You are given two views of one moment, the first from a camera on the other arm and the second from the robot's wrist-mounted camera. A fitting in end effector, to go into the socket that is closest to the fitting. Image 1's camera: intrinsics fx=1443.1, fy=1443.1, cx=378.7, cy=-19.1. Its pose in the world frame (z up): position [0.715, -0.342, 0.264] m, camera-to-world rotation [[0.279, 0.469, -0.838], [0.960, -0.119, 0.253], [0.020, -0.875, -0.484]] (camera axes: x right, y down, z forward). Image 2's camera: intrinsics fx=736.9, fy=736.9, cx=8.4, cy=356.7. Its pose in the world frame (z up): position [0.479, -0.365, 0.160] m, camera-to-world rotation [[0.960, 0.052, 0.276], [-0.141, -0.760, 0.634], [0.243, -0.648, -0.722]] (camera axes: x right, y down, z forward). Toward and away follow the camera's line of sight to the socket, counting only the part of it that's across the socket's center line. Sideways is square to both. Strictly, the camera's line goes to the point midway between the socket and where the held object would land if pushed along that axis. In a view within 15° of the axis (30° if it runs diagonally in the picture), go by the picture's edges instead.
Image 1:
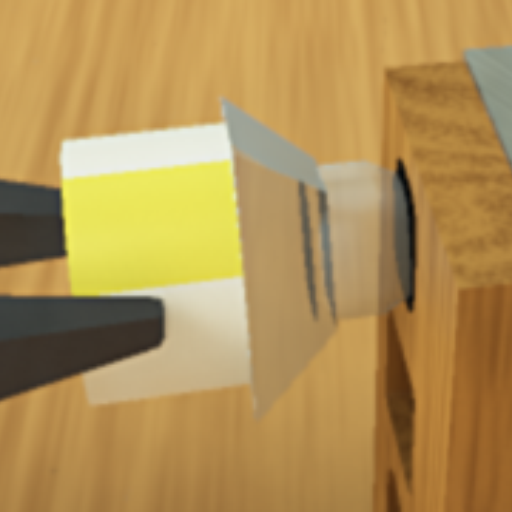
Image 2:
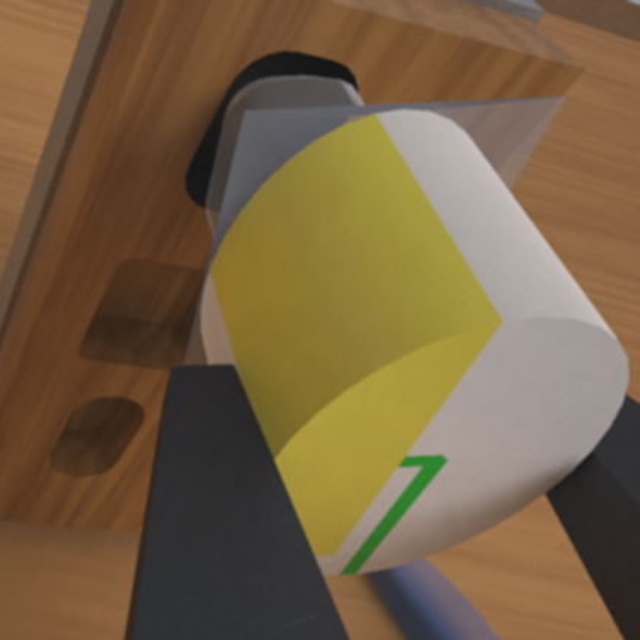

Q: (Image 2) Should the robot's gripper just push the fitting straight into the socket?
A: Not yet. Roll the fitting 16° clockwise, as seen from its tail end. Then push it straight in.
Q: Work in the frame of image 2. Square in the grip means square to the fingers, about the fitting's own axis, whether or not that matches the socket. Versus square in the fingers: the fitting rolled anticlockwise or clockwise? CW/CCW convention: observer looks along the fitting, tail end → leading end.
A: anticlockwise
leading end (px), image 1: (402, 233)
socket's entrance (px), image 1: (405, 235)
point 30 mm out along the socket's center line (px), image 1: (220, 253)
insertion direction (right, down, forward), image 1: [0.98, -0.07, 0.16]
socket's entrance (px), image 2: (267, 141)
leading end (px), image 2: (269, 141)
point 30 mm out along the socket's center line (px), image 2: (341, 295)
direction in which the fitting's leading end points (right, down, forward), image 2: [-0.03, -0.77, 0.64]
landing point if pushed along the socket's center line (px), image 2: (268, 139)
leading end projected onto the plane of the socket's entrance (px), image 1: (405, 233)
